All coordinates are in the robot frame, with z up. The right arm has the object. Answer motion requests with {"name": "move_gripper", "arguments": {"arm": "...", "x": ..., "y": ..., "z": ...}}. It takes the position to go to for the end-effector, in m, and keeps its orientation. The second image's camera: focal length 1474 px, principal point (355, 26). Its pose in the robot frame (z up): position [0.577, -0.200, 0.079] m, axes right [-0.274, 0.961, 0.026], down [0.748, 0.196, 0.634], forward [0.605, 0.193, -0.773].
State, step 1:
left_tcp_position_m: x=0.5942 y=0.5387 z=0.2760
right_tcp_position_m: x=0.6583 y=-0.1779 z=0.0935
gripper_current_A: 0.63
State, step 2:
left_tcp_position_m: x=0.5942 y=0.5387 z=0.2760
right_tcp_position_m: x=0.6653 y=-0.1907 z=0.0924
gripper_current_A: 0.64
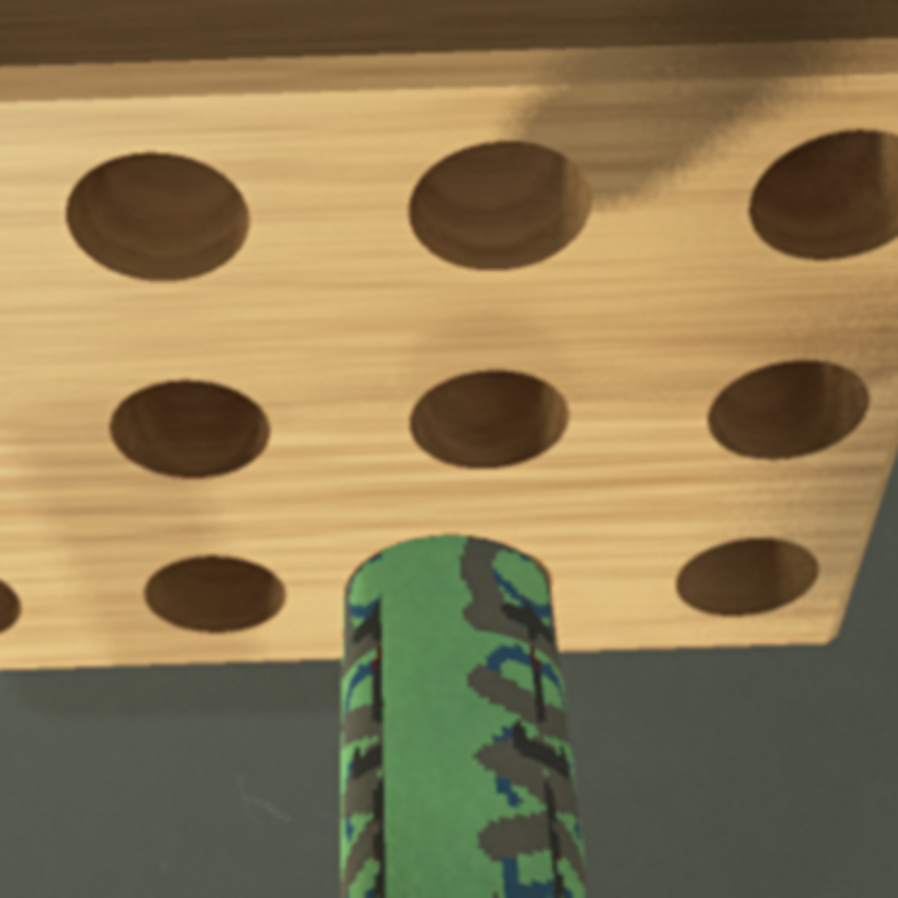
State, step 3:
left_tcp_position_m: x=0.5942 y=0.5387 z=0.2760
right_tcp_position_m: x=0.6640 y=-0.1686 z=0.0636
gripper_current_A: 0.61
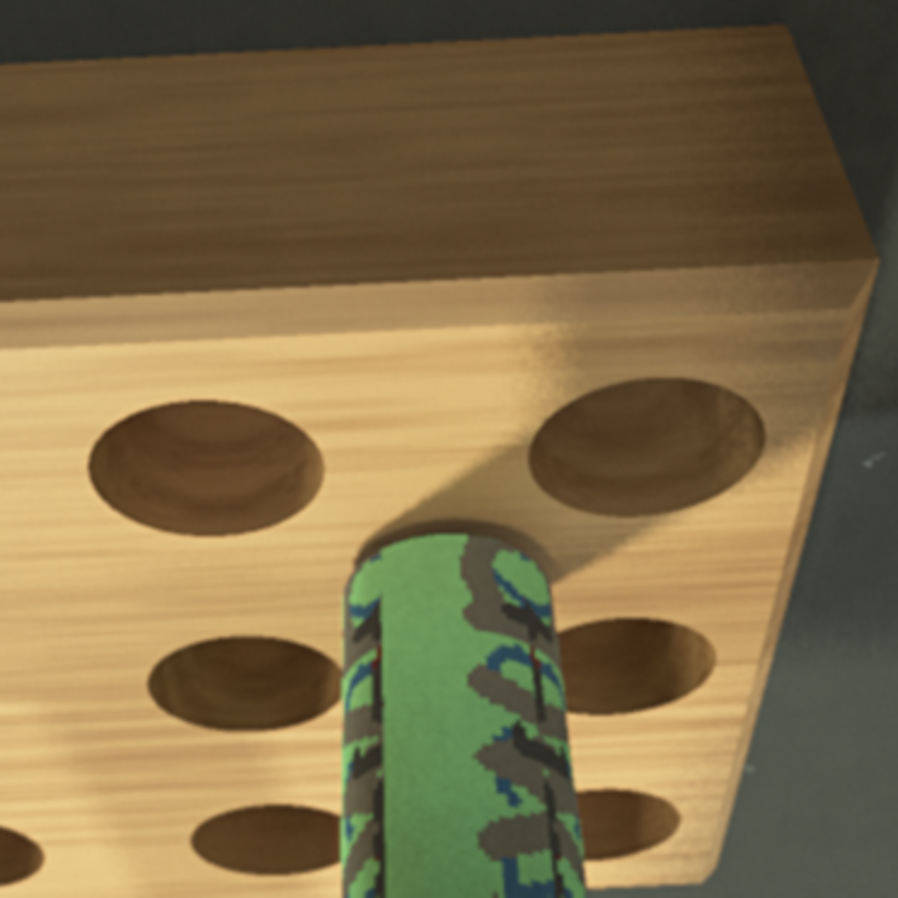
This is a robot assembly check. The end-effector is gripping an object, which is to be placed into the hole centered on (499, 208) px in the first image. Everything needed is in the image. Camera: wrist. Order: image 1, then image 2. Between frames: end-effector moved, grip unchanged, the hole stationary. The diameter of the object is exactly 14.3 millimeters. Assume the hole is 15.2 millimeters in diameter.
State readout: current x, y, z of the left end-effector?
x=0.5942 y=0.5387 z=0.2760
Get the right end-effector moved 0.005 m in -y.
{"name": "move_gripper", "arguments": {"arm": "right", "x": 0.6640, "y": -0.1736, "z": 0.0636}}
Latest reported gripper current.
0.61 A
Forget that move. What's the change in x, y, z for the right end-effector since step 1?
x=0.0057 y=0.0093 z=-0.0299
